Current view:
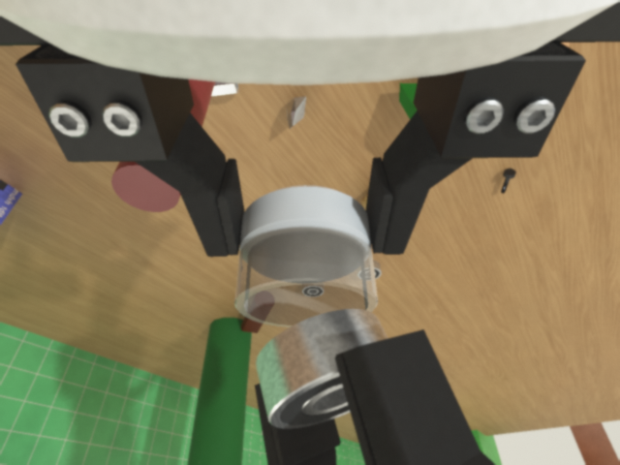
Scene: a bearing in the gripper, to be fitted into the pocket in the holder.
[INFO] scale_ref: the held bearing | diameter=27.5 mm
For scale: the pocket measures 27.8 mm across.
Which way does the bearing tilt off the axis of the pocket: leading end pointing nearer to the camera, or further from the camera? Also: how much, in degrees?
Further, 11°

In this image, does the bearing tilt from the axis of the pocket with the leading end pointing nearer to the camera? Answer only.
No

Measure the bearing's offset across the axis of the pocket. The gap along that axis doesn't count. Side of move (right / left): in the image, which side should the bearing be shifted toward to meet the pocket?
Left

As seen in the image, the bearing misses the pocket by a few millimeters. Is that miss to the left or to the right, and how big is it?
To the right, 2.7 mm

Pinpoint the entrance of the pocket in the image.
[306, 308]

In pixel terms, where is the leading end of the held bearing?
[319, 346]

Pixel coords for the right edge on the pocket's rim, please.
[367, 307]

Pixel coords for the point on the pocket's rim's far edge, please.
[307, 326]

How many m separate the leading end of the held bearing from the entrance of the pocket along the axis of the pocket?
0.0087 m

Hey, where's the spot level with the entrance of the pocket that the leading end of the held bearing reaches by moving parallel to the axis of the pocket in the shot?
[318, 307]

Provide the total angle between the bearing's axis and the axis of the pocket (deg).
21°
